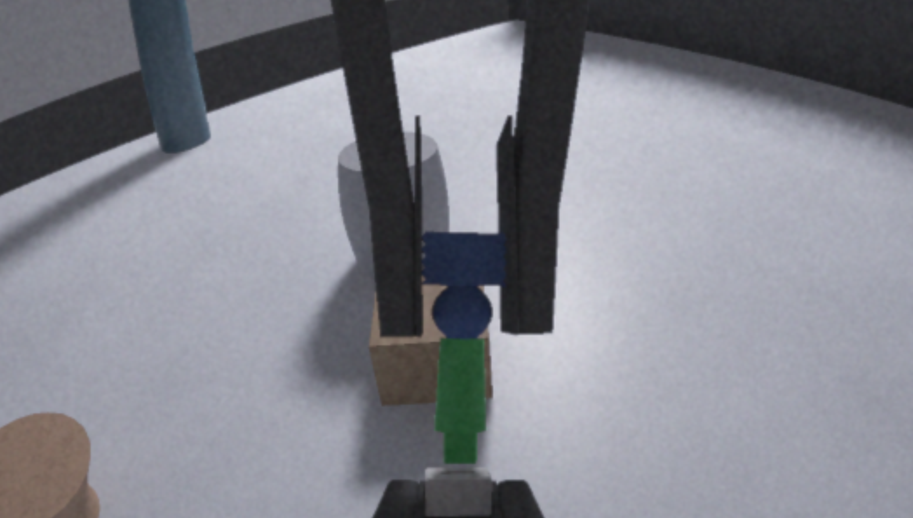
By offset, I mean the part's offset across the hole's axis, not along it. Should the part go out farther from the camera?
No

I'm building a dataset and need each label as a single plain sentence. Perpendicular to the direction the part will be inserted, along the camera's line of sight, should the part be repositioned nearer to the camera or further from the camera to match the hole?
It should be repositioned nearer to the camera.

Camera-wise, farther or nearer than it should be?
Farther
